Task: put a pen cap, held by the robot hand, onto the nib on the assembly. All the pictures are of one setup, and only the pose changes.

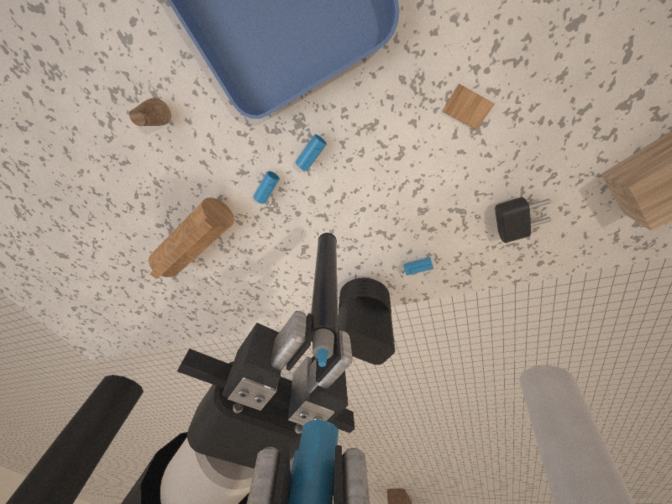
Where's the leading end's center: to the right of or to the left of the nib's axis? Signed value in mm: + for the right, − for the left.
0.5
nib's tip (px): (322, 364)
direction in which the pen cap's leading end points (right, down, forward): [0.10, -0.50, 0.86]

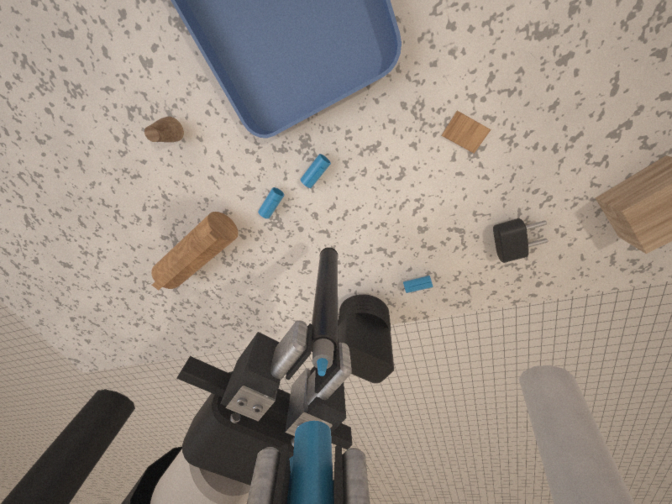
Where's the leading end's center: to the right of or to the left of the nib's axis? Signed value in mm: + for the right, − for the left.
-1.8
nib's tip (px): (321, 373)
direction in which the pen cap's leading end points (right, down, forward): [-0.06, -0.38, 0.92]

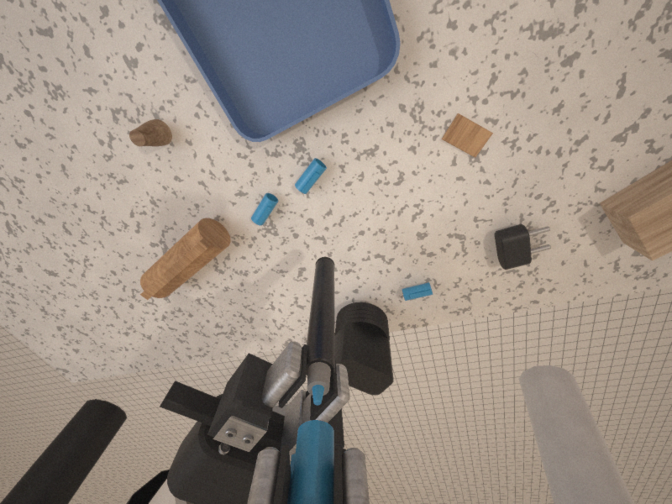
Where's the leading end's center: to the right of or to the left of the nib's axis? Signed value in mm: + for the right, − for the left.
0.0
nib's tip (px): (317, 402)
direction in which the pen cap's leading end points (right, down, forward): [-0.01, -0.44, 0.90]

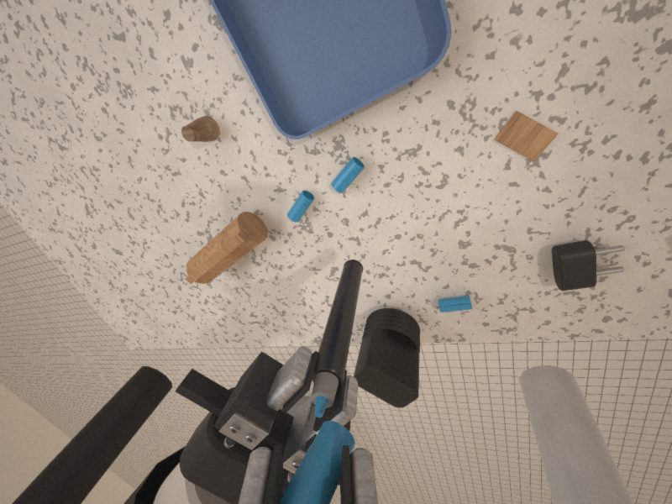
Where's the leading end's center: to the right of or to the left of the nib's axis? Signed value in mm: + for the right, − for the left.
8.6
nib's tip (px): (318, 415)
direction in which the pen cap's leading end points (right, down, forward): [0.46, -0.42, 0.78]

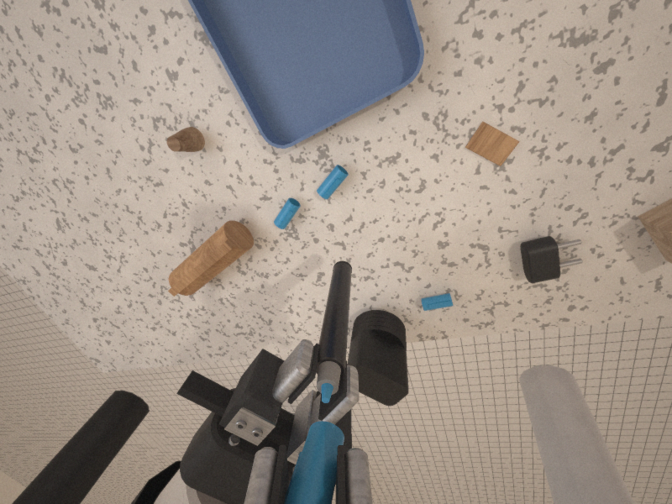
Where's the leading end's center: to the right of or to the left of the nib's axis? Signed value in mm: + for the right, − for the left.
2.0
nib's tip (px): (325, 400)
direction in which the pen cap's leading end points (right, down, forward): [0.22, -0.36, 0.91]

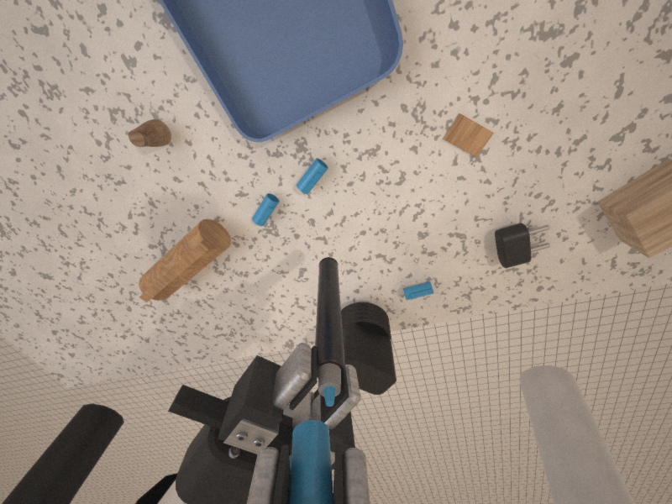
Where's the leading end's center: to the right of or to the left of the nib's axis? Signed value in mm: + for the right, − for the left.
-6.8
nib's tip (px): (329, 404)
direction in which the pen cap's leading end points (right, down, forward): [-0.09, -0.45, 0.89]

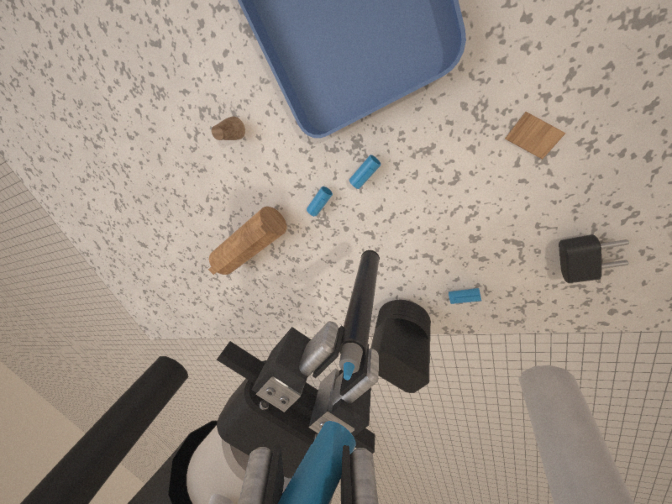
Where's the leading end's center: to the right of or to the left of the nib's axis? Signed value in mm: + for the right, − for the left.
1.4
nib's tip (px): (346, 377)
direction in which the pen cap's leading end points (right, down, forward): [0.48, -0.41, 0.77]
